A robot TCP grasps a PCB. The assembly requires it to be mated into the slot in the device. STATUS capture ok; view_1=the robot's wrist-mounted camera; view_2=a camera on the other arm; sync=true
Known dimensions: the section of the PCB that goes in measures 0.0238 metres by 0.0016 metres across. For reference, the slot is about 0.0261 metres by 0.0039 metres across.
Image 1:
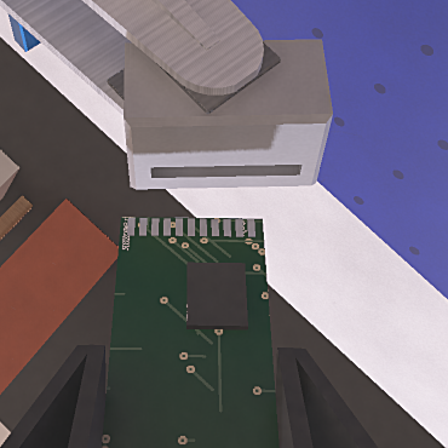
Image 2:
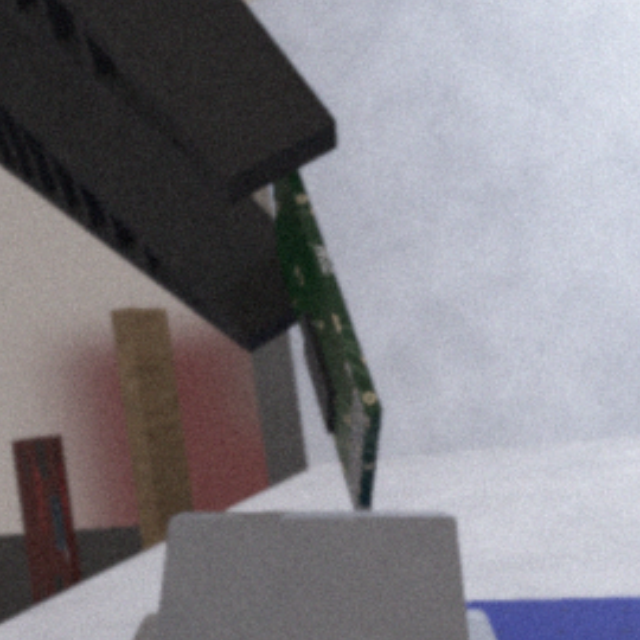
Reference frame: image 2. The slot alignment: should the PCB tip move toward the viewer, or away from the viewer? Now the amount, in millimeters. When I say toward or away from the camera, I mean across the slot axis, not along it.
6 mm away
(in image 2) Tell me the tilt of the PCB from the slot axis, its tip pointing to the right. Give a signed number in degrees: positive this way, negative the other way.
+14.2
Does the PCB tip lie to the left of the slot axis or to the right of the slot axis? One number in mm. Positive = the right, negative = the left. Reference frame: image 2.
+1
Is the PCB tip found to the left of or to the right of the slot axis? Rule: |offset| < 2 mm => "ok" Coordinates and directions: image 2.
ok
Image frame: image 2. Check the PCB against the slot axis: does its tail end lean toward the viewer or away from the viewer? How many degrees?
2.9 degrees toward
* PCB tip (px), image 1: [191, 219]
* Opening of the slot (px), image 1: [226, 171]
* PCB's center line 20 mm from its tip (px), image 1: [191, 324]
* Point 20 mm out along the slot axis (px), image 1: [232, 282]
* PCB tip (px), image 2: [369, 474]
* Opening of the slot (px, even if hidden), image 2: [362, 580]
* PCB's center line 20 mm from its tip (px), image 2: [320, 321]
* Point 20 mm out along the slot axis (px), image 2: [356, 412]
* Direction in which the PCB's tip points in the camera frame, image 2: [0.25, 0.80, -0.55]
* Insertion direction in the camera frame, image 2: [0.01, 0.80, -0.60]
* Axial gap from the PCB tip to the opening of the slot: 9 mm
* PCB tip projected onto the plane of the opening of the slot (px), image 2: [372, 555]
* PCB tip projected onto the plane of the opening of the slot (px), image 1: [190, 174]
